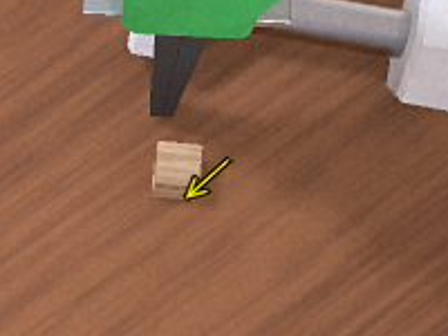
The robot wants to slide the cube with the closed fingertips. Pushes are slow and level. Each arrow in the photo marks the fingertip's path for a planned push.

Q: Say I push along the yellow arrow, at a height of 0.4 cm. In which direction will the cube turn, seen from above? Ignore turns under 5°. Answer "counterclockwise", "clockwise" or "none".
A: clockwise
